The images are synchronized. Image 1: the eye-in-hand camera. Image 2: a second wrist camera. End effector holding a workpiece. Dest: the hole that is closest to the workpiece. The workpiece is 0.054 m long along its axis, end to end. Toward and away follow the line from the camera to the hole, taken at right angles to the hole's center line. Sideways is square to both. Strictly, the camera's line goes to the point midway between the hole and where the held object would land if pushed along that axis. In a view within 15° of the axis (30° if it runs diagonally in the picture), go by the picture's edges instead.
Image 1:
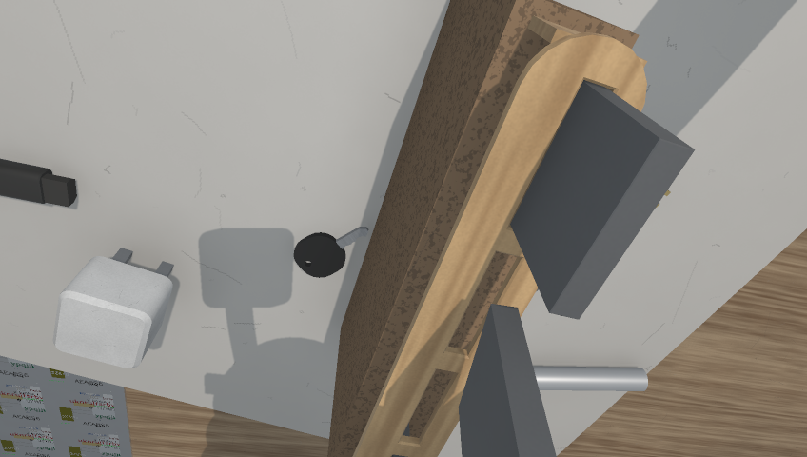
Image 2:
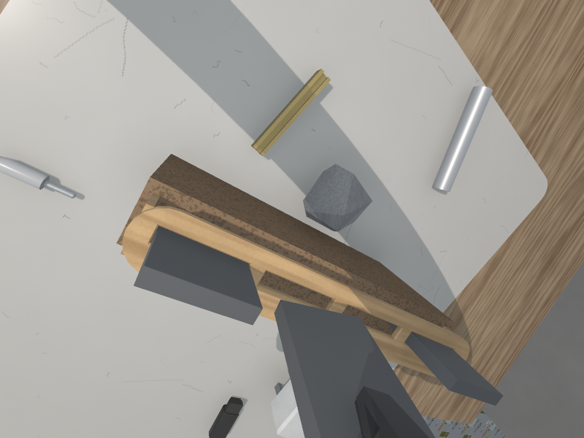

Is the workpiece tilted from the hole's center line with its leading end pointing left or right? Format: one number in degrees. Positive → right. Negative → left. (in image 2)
5
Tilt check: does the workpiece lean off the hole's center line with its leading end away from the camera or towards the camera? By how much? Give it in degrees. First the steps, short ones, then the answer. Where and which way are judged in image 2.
Leading end at (318, 315)
30 mm back along its center line: (345, 374)
If it were straight, that would be at (350, 368)
The difference has a component of 2.3 px away from the camera
At about 2.13 px/mm, that's 2.3 / 2.13 = 1.1 mm
Its tail end leans asin(1.1 / 30) = 2° that way, so its leading end points towards the camera
Final answer: 2° towards
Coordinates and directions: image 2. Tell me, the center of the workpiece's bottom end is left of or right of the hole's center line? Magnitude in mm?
2.9 mm right
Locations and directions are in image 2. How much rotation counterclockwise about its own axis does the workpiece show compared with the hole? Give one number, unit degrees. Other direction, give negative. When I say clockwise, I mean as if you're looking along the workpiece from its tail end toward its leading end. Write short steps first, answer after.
Across its leading end, its midline runs from (277, 306) to (356, 323)
Matched to the hole, that would run from (280, 300) to (352, 328)
So it's rolled about 9° counterclockwise
Final answer: 9
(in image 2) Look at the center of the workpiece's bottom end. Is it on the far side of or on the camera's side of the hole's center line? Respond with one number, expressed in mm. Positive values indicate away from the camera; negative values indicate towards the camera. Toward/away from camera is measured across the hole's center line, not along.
3.9
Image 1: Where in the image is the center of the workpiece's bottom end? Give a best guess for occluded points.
(485, 360)
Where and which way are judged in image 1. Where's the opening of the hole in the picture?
(481, 309)
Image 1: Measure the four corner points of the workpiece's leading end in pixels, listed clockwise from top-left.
(490, 302), (517, 306), (481, 409), (458, 406)
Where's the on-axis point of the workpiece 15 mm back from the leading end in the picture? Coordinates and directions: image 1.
(492, 406)
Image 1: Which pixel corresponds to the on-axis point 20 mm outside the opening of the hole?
(495, 362)
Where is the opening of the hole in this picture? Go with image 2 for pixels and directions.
(298, 293)
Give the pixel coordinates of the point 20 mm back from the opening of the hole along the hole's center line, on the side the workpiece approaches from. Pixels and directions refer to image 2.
(313, 319)
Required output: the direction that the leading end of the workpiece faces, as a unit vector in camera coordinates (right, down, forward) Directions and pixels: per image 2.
[-0.21, -0.37, 0.90]
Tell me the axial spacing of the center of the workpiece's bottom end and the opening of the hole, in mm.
14.9
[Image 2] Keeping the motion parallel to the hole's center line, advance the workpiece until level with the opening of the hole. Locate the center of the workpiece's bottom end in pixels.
(307, 296)
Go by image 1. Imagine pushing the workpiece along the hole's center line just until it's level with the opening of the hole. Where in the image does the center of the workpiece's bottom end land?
(476, 321)
